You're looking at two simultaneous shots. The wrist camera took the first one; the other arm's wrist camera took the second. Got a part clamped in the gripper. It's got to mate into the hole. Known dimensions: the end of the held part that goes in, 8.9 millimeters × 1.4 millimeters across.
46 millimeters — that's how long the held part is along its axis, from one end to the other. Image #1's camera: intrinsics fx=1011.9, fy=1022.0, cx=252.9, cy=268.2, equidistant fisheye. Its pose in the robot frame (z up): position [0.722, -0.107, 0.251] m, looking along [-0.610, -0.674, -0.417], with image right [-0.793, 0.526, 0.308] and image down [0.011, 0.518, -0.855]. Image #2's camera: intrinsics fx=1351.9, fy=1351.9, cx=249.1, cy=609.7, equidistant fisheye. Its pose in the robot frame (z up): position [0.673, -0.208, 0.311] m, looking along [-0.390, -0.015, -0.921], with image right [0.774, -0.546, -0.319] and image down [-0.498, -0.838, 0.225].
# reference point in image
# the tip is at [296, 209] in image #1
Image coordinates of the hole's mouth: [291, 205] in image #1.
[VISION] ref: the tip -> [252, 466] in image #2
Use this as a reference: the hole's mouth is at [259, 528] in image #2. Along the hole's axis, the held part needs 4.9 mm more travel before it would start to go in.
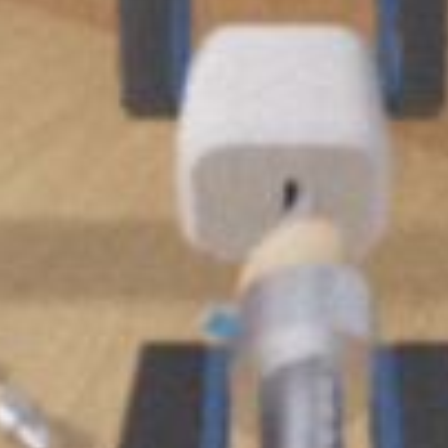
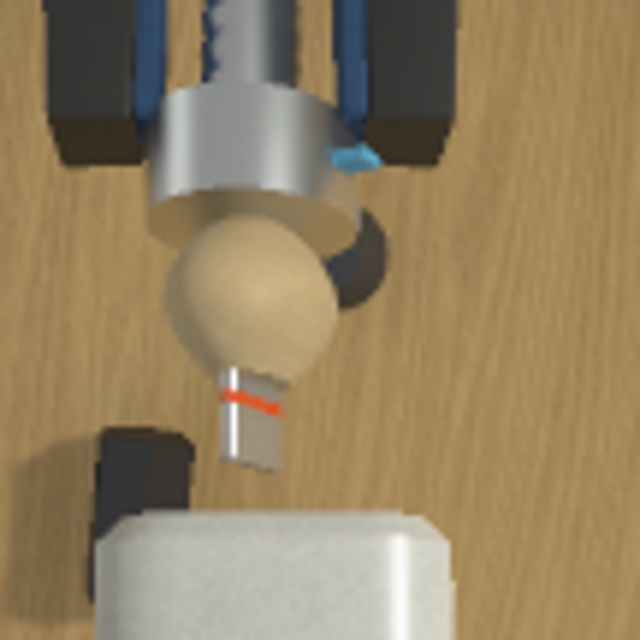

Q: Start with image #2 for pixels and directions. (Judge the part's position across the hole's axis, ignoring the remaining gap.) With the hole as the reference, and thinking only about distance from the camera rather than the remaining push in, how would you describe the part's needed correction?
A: Further from the camera
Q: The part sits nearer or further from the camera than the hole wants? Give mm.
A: Nearer, 3 mm.
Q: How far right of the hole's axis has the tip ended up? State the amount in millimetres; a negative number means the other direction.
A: -1
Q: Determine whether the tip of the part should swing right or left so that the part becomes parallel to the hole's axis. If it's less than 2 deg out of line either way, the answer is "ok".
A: ok
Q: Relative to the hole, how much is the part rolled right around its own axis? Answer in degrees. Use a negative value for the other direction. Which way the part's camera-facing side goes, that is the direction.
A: -31
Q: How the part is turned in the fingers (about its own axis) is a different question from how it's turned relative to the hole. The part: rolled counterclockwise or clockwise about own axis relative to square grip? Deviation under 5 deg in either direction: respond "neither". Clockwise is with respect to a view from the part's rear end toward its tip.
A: Clockwise
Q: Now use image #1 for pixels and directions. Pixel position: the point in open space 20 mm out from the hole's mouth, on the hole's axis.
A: [292, 307]
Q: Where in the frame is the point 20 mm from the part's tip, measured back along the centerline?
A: [298, 317]
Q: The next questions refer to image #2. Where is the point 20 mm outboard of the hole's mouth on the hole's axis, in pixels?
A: [259, 307]
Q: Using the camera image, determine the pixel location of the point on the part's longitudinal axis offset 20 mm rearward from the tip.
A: [252, 244]
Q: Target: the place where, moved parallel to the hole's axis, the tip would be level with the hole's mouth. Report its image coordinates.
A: [252, 523]
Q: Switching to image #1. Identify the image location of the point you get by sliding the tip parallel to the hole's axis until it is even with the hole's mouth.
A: [296, 186]
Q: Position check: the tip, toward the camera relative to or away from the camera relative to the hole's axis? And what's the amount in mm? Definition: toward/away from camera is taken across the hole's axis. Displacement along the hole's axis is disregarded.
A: Toward, 3 mm
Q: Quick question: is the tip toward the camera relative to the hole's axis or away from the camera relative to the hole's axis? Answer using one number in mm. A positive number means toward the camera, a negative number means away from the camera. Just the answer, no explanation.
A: 3
